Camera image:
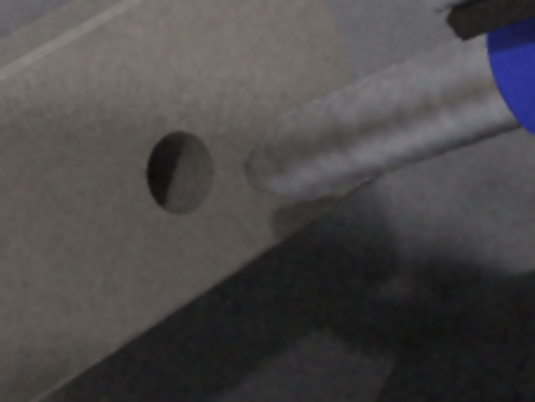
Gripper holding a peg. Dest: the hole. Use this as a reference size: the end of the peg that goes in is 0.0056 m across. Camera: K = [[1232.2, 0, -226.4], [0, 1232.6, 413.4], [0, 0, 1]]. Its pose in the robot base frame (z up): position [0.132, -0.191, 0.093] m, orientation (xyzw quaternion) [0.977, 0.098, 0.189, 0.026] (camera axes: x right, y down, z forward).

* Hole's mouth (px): (180, 173)
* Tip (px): (260, 171)
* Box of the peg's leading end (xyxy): [243, 150, 277, 192]
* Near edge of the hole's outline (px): (146, 177)
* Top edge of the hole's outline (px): (177, 131)
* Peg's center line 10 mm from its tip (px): (388, 121)
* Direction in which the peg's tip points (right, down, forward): [-0.37, 0.10, 0.92]
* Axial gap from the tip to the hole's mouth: 8.5 mm
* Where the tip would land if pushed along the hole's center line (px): (173, 182)
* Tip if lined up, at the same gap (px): (268, 161)
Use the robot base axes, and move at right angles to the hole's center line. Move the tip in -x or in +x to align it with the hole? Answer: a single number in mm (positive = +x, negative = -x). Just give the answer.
0.4
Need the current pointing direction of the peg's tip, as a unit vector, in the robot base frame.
[0.03, -0.19, -0.98]
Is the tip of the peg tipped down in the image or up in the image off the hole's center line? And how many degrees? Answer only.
11 degrees down
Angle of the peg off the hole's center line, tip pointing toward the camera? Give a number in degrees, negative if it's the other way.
2
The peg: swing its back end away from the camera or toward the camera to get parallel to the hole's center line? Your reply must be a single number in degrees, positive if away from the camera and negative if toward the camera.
-2
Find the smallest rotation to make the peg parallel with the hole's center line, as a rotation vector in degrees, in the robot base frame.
[11, 2, 0]
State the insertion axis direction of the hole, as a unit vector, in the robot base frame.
[0.00, 0.00, -1.00]
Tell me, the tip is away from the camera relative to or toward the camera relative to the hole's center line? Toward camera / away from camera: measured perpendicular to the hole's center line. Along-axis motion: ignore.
Toward
